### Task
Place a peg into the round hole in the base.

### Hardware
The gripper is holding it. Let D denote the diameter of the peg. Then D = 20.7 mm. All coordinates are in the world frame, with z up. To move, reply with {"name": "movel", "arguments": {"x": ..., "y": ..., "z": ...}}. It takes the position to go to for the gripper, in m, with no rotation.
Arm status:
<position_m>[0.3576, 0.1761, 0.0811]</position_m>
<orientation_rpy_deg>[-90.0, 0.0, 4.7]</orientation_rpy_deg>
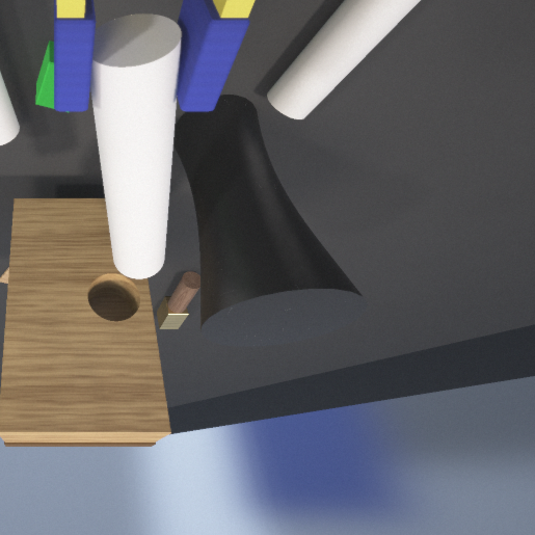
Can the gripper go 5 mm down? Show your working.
Now at [0.3576, 0.1761, 0.0811]
Move by [0.0000, 0.0000, -0.0050]
x: 0.3576 + 0.0000 = 0.3576
y: 0.1761 + 0.0000 = 0.1761
z: 0.0811 - 0.0050 = 0.0761
Final answer: {"name": "movel", "arguments": {"x": 0.3576, "y": 0.1761, "z": 0.0761}}
